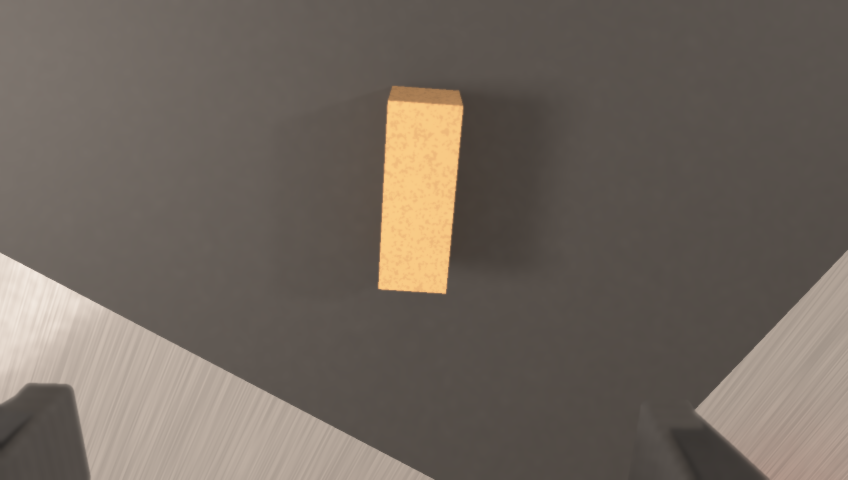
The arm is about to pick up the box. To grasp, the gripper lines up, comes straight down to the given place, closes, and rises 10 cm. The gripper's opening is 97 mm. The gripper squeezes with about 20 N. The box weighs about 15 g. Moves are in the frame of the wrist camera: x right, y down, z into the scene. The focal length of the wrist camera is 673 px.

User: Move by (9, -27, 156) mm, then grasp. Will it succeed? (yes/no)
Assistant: yes

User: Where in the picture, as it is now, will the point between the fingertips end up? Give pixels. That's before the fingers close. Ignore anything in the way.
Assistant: (417, 259)

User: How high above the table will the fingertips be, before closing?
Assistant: 13 mm
